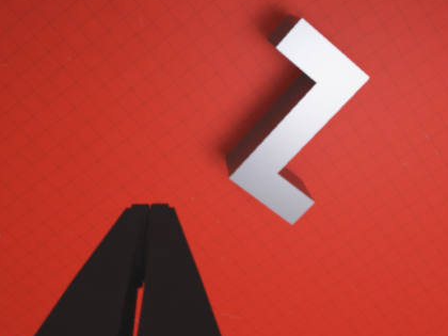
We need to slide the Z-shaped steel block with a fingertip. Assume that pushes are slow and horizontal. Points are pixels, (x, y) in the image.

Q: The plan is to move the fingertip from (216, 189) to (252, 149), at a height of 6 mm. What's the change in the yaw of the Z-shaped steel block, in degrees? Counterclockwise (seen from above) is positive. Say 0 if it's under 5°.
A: 0
